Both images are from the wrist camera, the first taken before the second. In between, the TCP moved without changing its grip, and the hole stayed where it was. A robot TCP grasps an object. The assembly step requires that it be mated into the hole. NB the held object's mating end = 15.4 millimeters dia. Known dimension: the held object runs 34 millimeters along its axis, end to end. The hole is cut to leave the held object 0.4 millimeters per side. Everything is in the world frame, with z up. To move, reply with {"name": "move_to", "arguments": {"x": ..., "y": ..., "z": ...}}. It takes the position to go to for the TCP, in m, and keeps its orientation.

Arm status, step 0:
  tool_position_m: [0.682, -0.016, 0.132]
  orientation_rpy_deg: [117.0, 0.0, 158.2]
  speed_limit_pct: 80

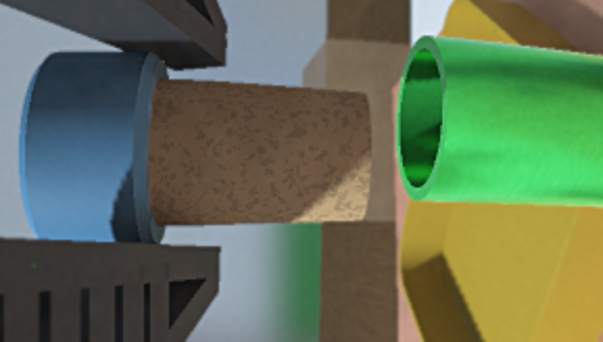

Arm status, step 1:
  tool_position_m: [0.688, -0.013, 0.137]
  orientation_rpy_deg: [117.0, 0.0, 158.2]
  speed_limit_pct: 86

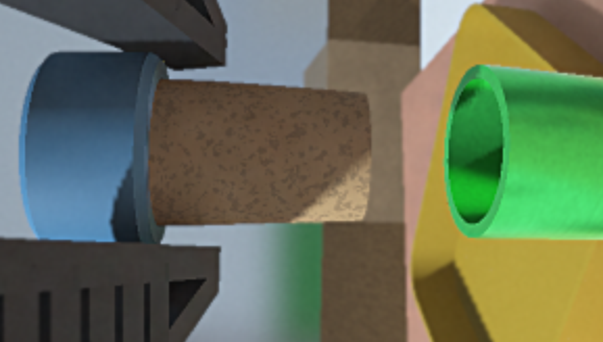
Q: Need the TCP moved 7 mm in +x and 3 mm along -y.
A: {"name": "move_to", "arguments": {"x": 0.695, "y": -0.016, "z": 0.137}}

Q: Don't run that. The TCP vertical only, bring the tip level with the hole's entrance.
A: {"name": "move_to", "arguments": {"x": 0.688, "y": -0.013, "z": 0.124}}

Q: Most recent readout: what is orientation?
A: [117.0, 0.0, 158.2]
